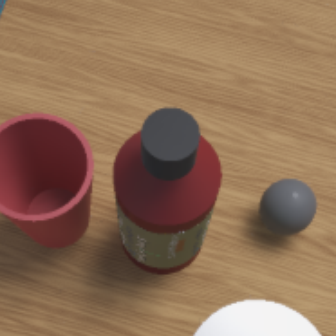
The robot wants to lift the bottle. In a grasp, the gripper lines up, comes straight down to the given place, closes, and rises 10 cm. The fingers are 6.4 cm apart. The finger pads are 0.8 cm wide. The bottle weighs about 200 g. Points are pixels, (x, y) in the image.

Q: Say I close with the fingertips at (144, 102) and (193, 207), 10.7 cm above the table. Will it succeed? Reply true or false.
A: true
